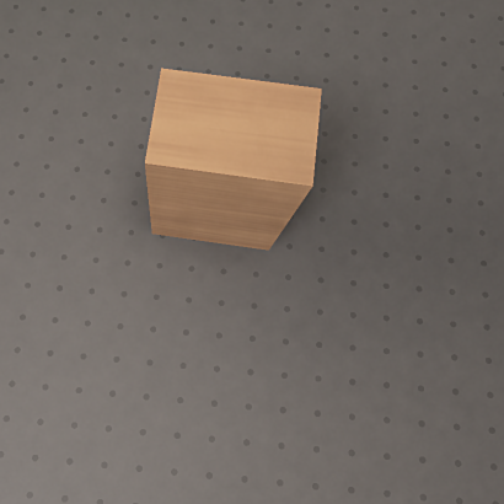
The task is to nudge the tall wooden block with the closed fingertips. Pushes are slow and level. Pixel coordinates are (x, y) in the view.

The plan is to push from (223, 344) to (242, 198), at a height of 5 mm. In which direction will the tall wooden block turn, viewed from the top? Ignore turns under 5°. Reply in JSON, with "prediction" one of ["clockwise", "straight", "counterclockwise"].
{"prediction": "counterclockwise"}
